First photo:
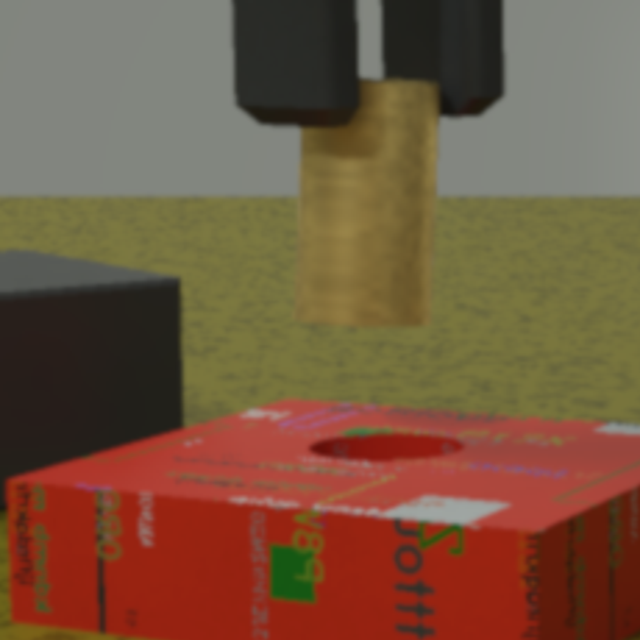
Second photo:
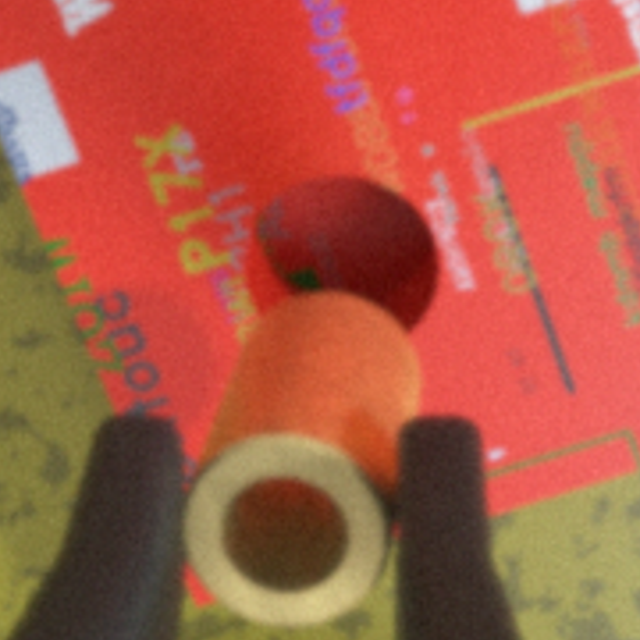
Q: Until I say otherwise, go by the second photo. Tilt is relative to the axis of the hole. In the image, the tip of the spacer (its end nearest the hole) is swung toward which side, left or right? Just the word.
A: right
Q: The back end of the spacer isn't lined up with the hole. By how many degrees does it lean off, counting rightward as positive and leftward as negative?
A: -4°
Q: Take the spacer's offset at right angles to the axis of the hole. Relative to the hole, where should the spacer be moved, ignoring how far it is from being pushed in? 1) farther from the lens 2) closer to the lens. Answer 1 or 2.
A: 2
